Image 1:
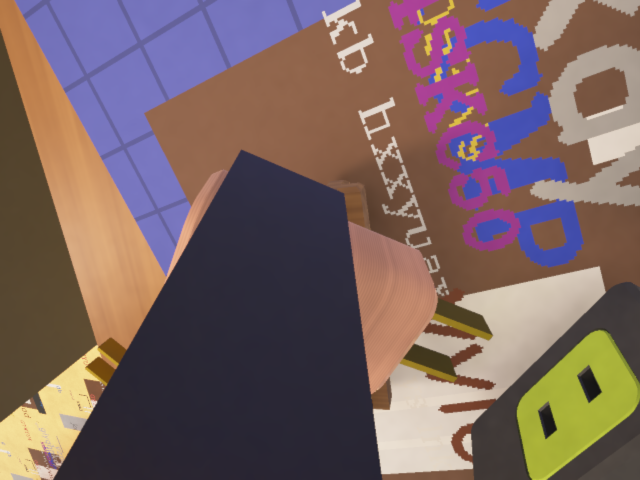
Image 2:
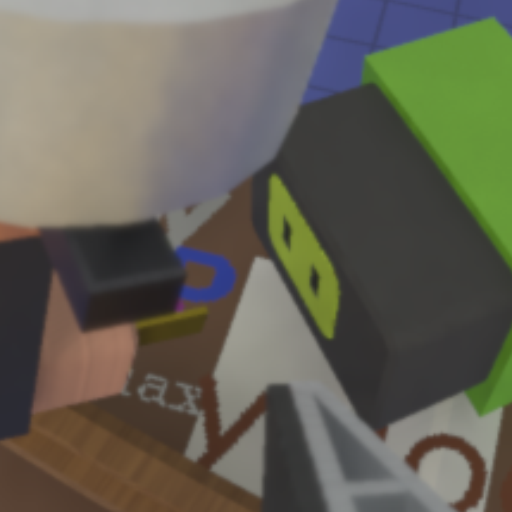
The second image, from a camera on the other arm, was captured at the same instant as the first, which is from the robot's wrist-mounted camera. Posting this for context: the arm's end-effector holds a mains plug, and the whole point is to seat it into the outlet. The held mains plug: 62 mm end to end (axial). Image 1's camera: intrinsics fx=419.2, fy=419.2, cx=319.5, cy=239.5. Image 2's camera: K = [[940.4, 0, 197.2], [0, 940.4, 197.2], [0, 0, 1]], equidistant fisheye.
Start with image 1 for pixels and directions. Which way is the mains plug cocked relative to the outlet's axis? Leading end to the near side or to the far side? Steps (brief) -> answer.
If it were straight, the mains plug would be seen about 69° from end-on
It's seen about 56° from end-on
Its rear end leans 69 - 56 = 13° to the near side, so its leading end points to the far side
Final answer: far side

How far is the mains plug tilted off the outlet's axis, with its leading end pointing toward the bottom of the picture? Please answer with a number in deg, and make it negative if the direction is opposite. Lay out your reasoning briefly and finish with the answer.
Leading end at (469, 349)
50 mm back along its center line: (245, 266)
If it were straight, that would be at (266, 231)
The difference has a component of 38.2 px toward the bottom of the picture
At about 4.95 px/mm, that's 38.2 / 4.95 = 7.7 mm
Its rear end leans asin(7.7 / 50) = 9° that way, so its leading end points toward the top of the picture
Final answer: -9

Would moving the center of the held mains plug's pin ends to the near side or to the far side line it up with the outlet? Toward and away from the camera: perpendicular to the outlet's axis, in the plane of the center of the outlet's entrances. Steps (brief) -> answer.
Image 1: leading end at (469, 349), outlet at (567, 402)
Image 2: leading end at (191, 294), outlet at (300, 257)
Let g be the gap along the axis, d the offset away from image 1's camera, and s the offset downward in image 1
s ≈ 0.8 mm
In image 1 it looks 19.2 mm out along the axis: 0.84 g + 0.54 d = 19.2
In image 2 it looks -0.6 mm across the axis (down is positive): 0.87 d + 0.49 s = -0.6
Solving: g = 23.6 mm, d = -1.1 mm
Final answer: far side

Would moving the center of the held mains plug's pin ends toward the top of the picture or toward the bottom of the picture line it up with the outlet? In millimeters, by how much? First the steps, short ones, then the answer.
Leading end at (469, 349), outlet at (567, 402)
Gap along the axis ≈ 23.5 mm
Pushed straight in, it lands at (568, 407)
Its miss has a component of 3.9 px toward the bottom of the picture
Scale that way ≈ 4.76 px/mm
Offset = 3.9 / 4.76 = 0.8 mm
Final answer: 0.8 mm up
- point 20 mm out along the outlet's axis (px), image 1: (483, 353)
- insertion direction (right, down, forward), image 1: [0.86, 0.50, -0.05]
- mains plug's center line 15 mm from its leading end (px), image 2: (120, 308)
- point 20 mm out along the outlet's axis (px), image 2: (208, 291)
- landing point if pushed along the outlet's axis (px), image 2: (301, 253)
